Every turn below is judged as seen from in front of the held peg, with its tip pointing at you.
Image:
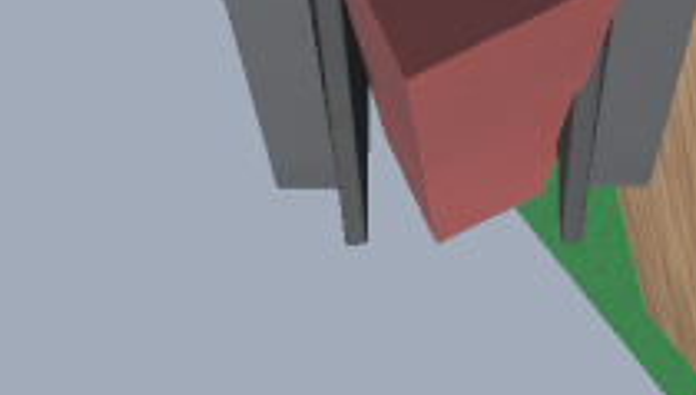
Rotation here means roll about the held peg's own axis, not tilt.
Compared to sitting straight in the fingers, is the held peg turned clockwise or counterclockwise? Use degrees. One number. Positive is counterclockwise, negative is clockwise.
-25

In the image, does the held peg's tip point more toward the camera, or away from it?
away
